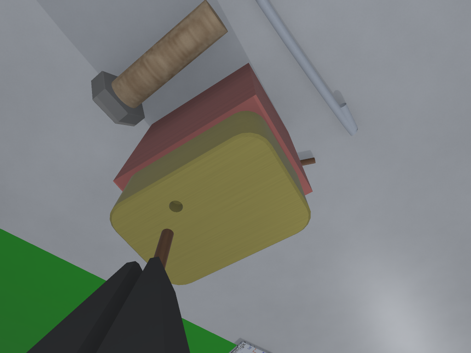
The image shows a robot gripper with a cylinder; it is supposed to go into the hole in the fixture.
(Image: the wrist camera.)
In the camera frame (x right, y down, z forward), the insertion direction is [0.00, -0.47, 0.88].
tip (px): (167, 233)
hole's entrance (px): (175, 206)
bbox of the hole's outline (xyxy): [168, 200, 182, 212]
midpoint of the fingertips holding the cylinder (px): (152, 275)
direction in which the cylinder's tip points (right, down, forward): [0.00, -0.47, 0.88]
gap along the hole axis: 16.7 mm

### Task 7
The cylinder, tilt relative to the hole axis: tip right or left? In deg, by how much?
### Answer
0°

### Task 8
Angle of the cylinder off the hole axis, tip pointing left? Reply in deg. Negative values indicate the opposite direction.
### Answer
0

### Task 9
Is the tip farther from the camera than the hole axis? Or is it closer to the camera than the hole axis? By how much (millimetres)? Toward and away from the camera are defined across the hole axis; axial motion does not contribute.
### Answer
0.2 mm farther
